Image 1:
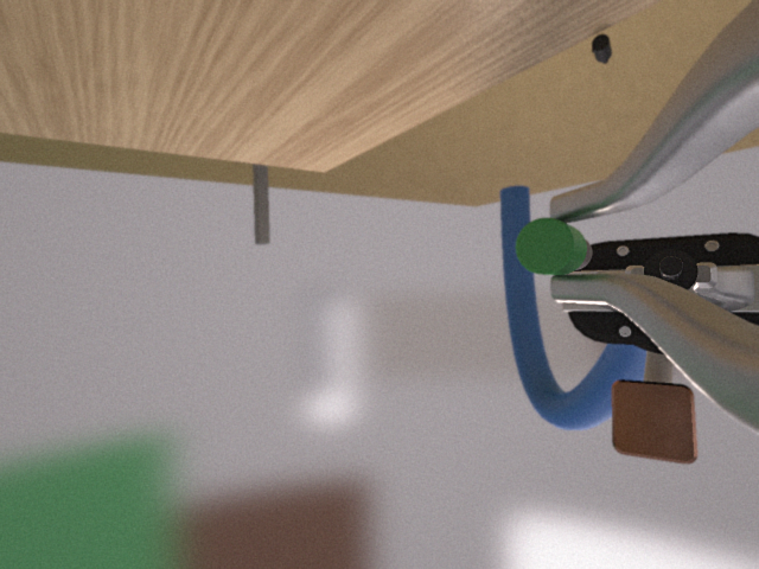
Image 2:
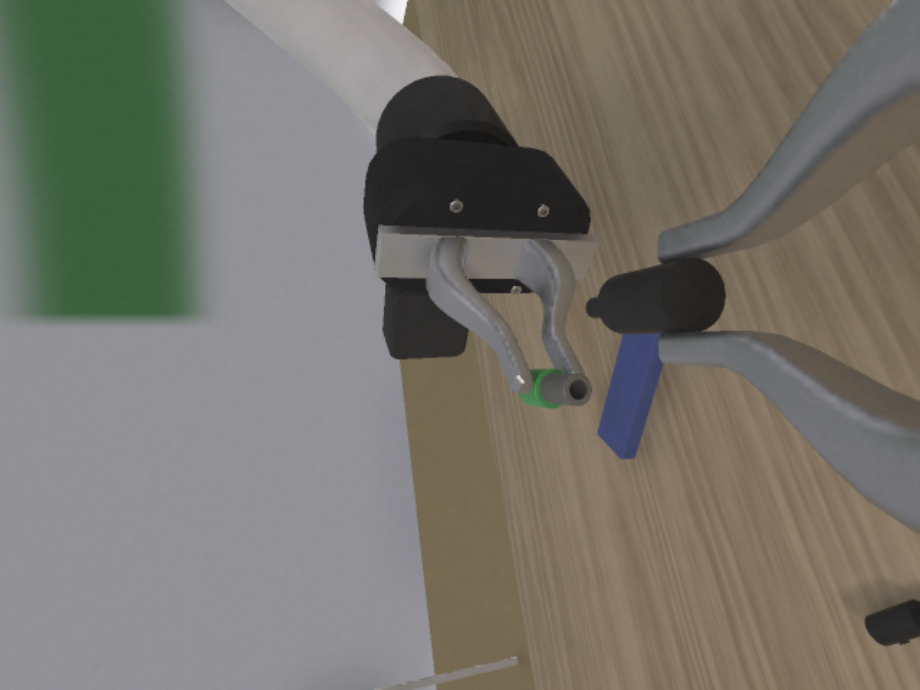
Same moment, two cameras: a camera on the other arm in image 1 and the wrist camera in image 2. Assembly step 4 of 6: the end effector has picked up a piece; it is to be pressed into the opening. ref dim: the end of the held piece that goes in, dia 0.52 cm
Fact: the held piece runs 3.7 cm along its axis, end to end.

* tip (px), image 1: (671,266)
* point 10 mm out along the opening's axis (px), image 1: (582,255)

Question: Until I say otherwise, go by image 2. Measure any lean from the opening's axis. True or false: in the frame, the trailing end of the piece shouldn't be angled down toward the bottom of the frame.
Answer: True

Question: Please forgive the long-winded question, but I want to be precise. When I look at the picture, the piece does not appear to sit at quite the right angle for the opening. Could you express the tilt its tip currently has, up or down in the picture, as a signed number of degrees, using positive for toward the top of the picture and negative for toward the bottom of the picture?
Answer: +3°
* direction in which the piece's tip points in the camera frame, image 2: [-0.23, 0.00, 0.97]
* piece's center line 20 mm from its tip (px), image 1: (669,273)
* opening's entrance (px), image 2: (578,389)

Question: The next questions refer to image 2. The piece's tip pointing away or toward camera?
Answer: away

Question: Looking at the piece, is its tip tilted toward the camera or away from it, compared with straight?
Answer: away
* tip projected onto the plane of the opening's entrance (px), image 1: (667,263)
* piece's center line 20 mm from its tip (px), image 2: (640,301)
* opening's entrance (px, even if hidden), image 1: (573,253)

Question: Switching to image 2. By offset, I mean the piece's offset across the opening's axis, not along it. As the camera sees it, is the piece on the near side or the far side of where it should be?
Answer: the near side
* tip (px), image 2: (595,308)
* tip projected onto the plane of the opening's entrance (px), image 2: (563,315)
